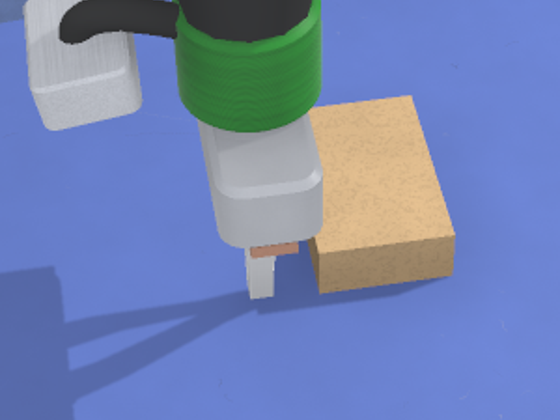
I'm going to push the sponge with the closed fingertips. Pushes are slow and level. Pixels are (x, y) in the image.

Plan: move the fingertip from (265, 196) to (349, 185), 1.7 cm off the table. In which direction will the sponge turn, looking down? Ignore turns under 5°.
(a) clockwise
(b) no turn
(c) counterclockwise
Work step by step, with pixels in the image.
In the image, it goes mostly right.
The center of mass is at (366, 191). Projected to the push's height, it's at (366, 185).
The push's line passes through the center of mass.
Pushing right, through the center of mass, slides it with almost no turn.
Answer: b
